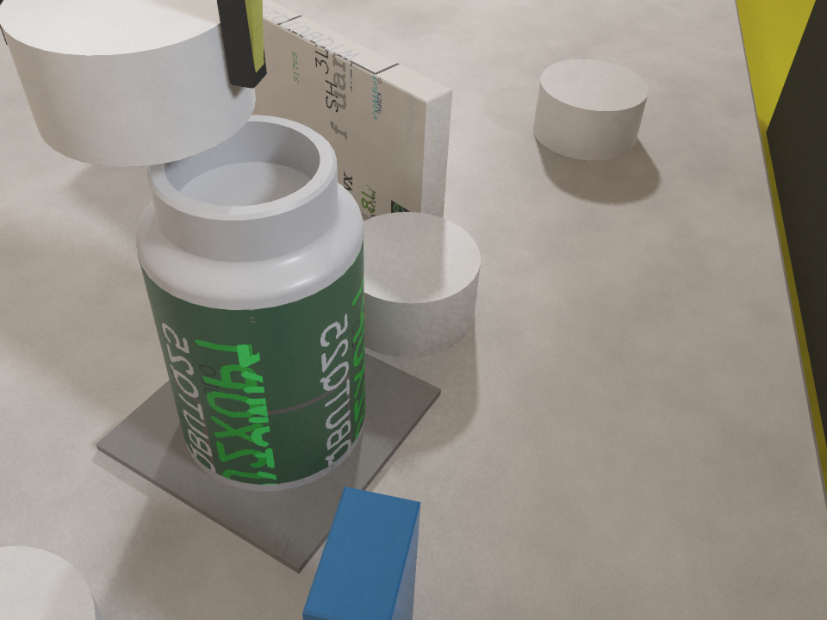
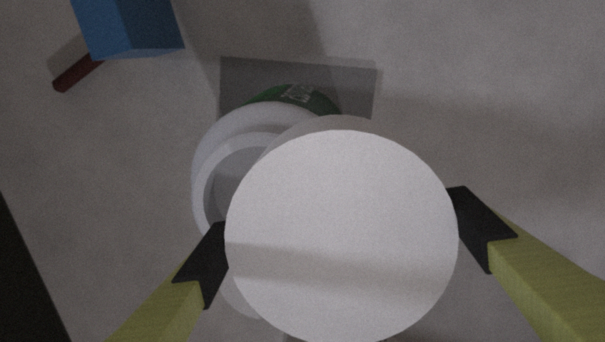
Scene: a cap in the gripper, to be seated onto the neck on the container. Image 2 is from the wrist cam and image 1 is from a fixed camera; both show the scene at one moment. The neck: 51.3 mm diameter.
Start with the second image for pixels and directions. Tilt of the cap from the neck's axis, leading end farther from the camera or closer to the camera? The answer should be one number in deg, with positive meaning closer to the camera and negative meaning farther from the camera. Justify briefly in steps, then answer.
If it were straight, the cap would be seen about 21° from end-on
It's seen about 19° from end-on
Its back end leans 21 - 19 = 2° closer to the camera, so its leading end points farther from the camera
=> -2
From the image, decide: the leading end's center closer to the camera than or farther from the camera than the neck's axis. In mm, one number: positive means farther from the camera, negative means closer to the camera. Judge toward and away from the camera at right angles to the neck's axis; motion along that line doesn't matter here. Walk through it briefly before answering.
The second image: leading end at (337,205), neck at (262,205)
The first image: leading end at (148,106), neck at (243,160)
Let g be the gap along the axis, d the offset away from the second image's camera, and s the offset to the right in the second image
s ≈ 24.1 mm
In the second image it looks -9.4 mm out along the axis: 0.39 g + 0.9 d - 0.19 s = -9.4
In the first image it looks 16.6 mm out along the axis: 0.84 g + 0.34 d + 0.42 s = 16.6
Solving: g = 12.0 mm, d = -10.5 mm
=> -10.5
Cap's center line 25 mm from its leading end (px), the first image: (127,17)
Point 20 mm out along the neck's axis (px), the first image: (234,94)
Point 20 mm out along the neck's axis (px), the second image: (251,228)
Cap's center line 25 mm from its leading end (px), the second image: (339,237)
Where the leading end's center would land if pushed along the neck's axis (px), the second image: (337,193)
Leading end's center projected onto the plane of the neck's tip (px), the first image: (156,144)
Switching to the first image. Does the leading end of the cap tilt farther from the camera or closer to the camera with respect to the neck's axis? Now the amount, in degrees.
Farther, 1 degree
